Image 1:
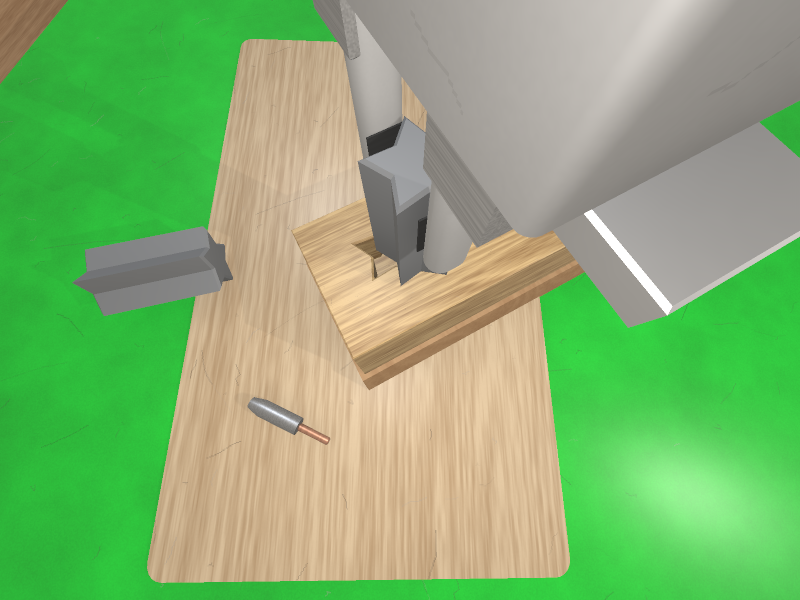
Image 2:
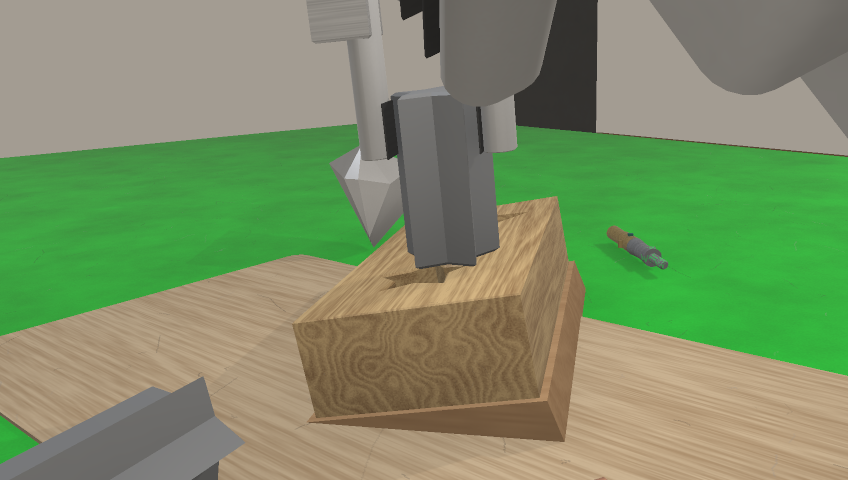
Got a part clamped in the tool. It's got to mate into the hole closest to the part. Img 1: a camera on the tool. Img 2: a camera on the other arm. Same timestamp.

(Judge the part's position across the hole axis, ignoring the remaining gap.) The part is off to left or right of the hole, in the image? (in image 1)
Right
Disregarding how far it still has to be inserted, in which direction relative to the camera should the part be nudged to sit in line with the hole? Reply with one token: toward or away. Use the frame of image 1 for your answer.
away
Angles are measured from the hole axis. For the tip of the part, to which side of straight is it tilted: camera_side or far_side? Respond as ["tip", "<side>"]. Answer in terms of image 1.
["tip", "far_side"]
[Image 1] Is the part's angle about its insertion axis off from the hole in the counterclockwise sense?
Yes.
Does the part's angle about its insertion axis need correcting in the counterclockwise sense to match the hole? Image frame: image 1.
No.
